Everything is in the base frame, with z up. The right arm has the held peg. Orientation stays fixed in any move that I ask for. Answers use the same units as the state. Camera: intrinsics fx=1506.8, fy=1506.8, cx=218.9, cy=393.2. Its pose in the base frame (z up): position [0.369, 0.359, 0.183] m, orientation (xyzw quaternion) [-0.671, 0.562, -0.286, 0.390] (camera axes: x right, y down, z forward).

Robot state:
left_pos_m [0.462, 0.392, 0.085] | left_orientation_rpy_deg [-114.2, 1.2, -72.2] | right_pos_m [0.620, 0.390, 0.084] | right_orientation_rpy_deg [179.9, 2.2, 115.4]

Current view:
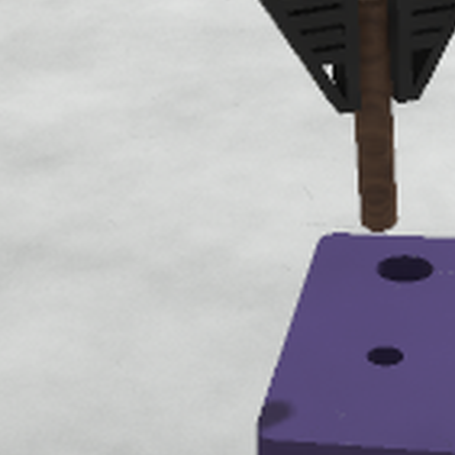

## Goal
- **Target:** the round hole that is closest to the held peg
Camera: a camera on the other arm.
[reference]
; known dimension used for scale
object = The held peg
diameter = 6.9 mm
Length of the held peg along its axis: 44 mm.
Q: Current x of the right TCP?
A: 0.620
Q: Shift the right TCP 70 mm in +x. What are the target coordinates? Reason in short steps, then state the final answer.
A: Now at [0.620, 0.390, 0.084]
Move by [0.070, 0.000, 0.000]
x: 0.620 + 0.070 = 0.690
y: 0.390 + 0.000 = 0.390
z: 0.084 + 0.000 = 0.084
Answer: [0.690, 0.390, 0.084]
